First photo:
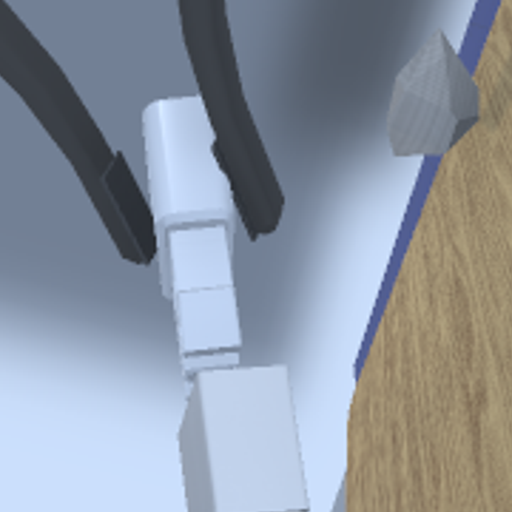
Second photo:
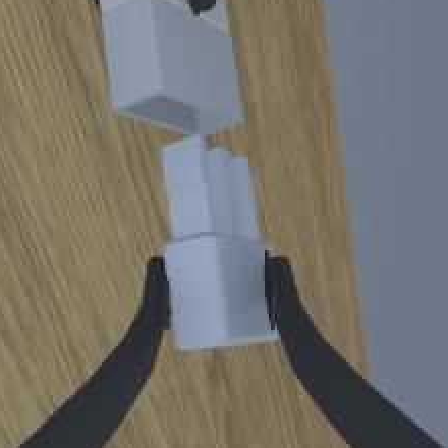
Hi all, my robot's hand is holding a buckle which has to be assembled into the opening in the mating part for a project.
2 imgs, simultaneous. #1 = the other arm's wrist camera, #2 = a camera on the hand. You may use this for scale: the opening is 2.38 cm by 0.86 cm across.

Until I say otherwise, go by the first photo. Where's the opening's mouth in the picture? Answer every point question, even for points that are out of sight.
(228, 404)

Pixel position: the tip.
(212, 375)

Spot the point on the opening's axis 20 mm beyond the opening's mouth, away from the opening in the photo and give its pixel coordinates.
(209, 270)

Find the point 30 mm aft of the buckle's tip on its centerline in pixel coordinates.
(186, 188)

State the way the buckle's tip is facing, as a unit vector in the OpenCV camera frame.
[0.13, 0.97, -0.21]

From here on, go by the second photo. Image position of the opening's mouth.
(182, 116)

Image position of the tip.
(206, 152)

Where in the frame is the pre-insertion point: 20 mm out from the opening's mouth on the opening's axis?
(196, 219)

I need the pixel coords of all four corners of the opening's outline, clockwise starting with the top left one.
(122, 110), (160, 94), (235, 122), (200, 135)

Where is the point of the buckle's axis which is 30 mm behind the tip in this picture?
(229, 308)

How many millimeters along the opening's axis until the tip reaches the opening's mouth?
6.4 mm

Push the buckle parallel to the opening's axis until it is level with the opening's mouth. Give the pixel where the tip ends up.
(202, 121)

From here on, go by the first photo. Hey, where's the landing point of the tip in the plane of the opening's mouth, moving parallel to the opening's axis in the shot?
(217, 417)

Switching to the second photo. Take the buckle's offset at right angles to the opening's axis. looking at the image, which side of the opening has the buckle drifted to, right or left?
right

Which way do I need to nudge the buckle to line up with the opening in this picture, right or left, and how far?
Left, 3.6 mm

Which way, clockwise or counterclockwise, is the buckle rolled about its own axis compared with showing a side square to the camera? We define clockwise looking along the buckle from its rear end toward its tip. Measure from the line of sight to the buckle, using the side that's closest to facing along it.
Counterclockwise

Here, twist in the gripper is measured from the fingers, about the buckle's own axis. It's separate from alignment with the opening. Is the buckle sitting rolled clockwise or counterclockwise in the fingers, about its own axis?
Counterclockwise

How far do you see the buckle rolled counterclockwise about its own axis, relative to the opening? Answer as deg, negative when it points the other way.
-7

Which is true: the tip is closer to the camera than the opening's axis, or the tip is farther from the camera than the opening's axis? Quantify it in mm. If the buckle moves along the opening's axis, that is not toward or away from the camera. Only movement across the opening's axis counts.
Farther, 4.2 mm

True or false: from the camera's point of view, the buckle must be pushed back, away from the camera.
False

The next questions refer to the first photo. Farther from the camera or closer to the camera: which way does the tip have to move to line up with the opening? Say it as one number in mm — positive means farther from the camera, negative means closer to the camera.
-5.3

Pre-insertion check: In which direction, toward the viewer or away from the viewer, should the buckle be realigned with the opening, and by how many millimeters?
Toward the viewer, 5.3 mm
